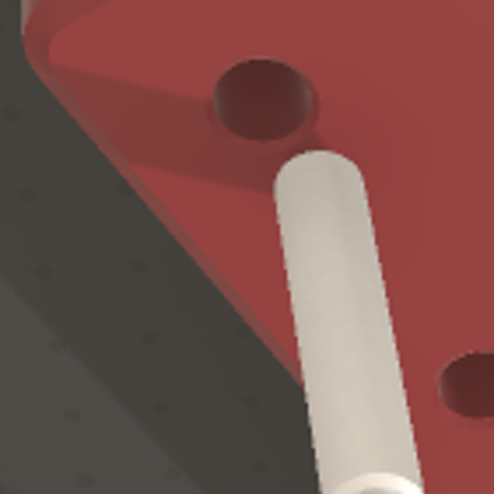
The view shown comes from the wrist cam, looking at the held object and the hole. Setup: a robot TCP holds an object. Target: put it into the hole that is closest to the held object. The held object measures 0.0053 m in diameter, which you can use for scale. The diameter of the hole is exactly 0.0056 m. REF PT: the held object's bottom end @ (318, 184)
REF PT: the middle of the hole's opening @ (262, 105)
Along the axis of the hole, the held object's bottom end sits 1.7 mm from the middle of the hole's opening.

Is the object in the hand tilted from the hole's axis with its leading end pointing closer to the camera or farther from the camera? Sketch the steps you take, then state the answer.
If it were straight, the object would be seen about 36° from end-on
It's seen about 35° from end-on
Its tail end leans 36 - 35 = 1° closer to the camera, so its leading end points farther from the camera
Answer: farther

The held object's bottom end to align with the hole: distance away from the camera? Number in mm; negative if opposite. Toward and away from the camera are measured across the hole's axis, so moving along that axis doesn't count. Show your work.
Leading end at (318, 184), hole at (262, 105)
Gap along the axis ≈ 1.7 mm
Pushed straight in, it lands at (316, 166)
Its miss has a component of 64.0 px farther from the camera
Scale that way ≈ 14.29 px/mm
Offset = 64.0 / 14.29 = 4.5 mm
Answer: -4.5
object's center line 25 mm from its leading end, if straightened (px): (350, 464)
